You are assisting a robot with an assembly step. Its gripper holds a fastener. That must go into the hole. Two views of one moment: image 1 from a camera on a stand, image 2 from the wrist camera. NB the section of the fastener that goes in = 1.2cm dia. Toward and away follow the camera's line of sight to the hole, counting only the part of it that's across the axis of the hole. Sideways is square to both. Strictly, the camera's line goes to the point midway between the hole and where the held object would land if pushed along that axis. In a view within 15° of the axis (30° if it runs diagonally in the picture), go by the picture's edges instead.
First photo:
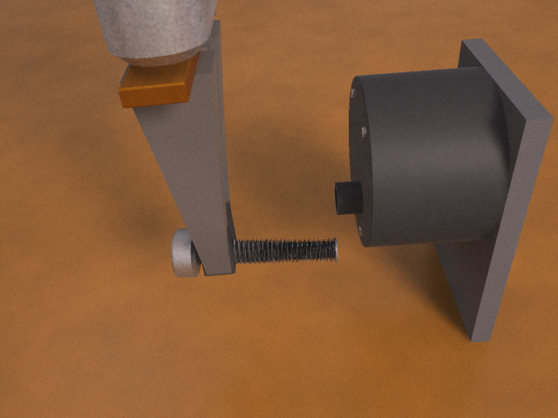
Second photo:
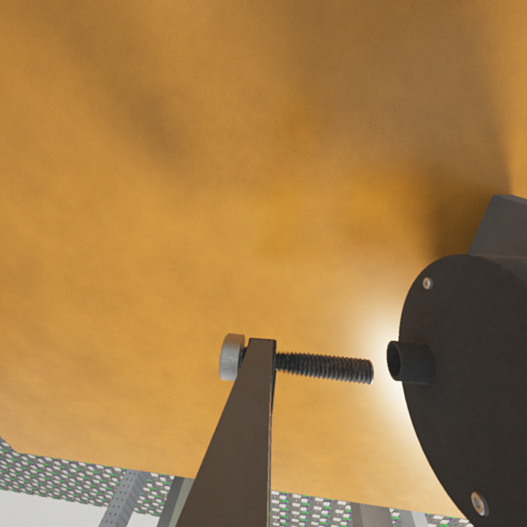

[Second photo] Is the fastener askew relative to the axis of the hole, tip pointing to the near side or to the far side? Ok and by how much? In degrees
Far side, 3 deg
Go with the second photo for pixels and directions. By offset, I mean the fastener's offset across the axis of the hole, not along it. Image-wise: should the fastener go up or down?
Up
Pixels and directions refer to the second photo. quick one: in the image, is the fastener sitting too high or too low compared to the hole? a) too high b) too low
b
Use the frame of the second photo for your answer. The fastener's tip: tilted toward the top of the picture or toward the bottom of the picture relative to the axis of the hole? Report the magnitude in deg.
Down, 1 deg
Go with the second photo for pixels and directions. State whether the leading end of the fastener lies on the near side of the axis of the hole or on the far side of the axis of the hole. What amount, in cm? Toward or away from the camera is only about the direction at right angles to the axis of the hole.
Far side, 2.53 cm
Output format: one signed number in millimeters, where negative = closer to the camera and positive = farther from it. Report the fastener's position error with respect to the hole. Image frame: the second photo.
25.3
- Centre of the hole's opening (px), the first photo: (336,198)
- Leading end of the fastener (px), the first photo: (337,249)
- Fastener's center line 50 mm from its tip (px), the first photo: (228,251)
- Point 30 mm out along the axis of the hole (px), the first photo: (273,202)
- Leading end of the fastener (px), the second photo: (369,371)
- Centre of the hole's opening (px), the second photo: (393,360)
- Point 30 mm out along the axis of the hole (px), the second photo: (319,353)
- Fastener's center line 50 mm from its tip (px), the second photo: (270,360)
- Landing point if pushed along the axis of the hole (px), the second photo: (373,372)
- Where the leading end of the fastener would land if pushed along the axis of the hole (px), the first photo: (341,249)
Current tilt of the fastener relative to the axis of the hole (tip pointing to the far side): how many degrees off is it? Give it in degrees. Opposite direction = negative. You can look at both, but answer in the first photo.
-1
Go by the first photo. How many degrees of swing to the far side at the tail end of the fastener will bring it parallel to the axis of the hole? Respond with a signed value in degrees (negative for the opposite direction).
-1
